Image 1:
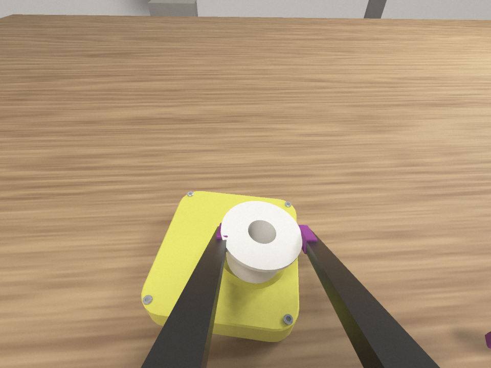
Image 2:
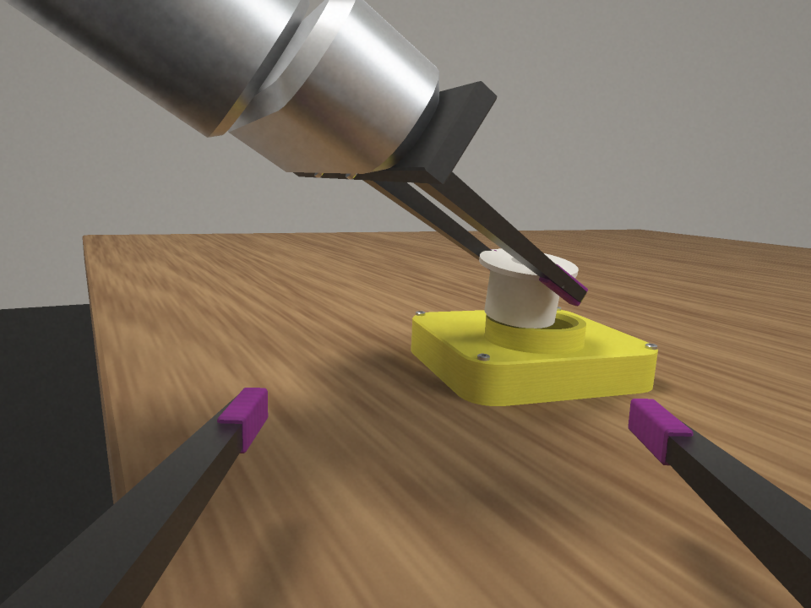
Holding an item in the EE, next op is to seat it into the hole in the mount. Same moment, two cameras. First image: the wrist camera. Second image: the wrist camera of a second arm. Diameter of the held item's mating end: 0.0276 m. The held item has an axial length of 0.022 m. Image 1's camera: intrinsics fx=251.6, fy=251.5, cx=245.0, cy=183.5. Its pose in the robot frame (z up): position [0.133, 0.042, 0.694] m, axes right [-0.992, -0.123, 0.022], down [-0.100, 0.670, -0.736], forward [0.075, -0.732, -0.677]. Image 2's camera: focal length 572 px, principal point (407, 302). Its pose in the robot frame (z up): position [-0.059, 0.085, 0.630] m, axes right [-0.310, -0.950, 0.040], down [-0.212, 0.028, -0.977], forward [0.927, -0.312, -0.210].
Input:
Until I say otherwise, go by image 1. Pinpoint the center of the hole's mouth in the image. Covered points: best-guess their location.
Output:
(253, 246)
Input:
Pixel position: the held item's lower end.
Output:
(253, 257)
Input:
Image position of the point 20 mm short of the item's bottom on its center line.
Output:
(261, 233)
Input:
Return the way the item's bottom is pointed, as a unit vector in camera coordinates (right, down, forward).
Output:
[-0.16, 0.72, 0.67]
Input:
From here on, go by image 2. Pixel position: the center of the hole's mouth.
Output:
(535, 318)
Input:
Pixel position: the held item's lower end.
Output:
(519, 314)
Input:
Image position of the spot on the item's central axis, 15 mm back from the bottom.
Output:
(525, 278)
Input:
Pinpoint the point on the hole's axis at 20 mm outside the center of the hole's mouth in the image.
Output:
(539, 269)
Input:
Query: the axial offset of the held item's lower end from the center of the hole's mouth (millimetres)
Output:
2.1 mm
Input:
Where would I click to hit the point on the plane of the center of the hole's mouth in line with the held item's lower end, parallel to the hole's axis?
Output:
(518, 319)
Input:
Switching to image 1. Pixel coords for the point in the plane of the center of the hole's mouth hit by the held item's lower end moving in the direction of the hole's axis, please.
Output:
(253, 259)
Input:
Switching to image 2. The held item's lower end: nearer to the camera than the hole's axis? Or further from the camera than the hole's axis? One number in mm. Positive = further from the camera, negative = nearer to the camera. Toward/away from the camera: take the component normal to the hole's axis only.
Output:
-4.7
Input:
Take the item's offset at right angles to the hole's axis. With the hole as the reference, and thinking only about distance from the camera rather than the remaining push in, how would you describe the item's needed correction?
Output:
Further from the camera
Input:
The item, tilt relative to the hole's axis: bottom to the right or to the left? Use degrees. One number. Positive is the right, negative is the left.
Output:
-5
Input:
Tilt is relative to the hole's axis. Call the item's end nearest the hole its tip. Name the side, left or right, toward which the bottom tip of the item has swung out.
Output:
left
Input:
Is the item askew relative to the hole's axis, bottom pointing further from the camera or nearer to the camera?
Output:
further
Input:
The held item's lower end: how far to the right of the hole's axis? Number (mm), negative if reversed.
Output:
-6.4
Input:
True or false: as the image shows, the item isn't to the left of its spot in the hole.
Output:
False
